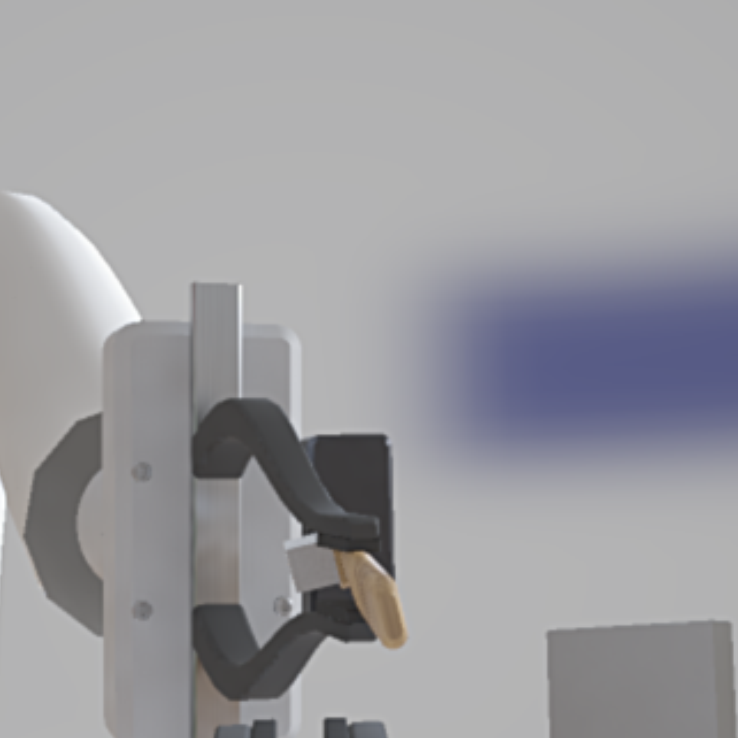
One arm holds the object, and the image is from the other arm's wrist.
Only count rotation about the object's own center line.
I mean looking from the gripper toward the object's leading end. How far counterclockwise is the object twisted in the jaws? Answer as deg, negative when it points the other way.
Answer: -14
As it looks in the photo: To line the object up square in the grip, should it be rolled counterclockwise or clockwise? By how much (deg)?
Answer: clockwise, 14°
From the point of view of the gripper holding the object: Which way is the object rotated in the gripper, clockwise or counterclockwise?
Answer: clockwise
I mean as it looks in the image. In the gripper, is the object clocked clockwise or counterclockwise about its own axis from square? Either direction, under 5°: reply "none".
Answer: counterclockwise
